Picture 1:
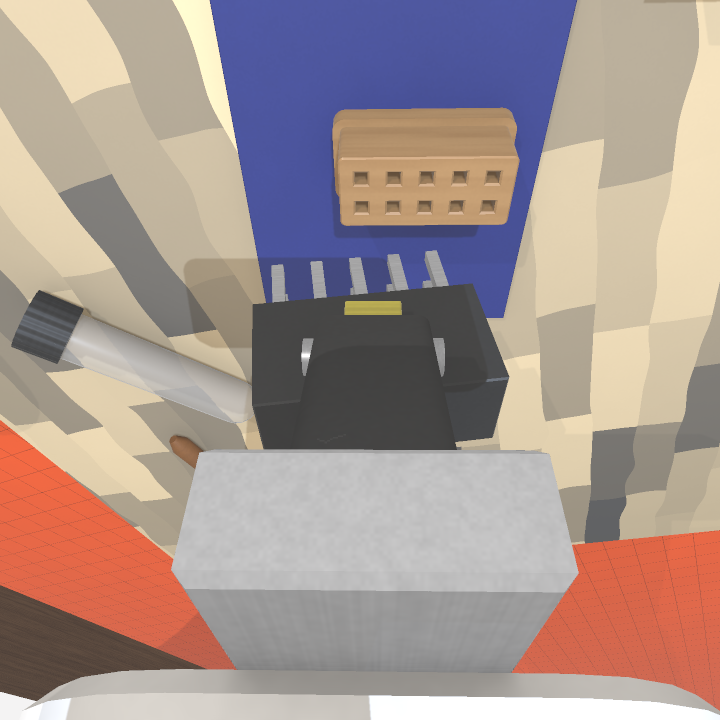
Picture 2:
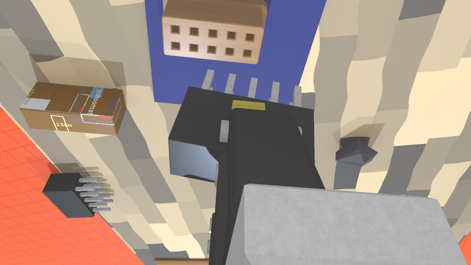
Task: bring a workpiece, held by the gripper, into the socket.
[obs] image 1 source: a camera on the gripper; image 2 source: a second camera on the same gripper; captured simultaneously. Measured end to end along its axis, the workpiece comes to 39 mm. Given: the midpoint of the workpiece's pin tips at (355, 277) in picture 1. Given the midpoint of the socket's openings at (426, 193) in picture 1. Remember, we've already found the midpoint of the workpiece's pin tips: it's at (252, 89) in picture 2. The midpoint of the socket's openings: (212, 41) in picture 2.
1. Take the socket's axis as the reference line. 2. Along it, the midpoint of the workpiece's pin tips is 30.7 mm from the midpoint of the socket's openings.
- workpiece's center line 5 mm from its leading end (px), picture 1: (358, 292)
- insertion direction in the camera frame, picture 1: [0.01, -0.74, 0.67]
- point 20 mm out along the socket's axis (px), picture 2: (209, 69)
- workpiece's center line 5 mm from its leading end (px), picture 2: (250, 97)
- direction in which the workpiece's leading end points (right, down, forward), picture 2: [0.15, -0.72, 0.68]
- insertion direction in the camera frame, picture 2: [0.02, -0.74, 0.67]
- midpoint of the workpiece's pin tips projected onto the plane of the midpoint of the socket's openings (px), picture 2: (251, 43)
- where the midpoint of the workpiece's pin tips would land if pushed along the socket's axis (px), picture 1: (357, 198)
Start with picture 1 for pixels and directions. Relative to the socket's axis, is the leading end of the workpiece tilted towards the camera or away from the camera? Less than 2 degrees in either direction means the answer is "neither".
neither
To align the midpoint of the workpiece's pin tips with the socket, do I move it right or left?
right
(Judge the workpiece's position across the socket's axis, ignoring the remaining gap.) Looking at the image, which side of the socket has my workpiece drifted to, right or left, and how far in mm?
Left, 17.0 mm
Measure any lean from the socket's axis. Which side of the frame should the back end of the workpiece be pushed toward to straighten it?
Left
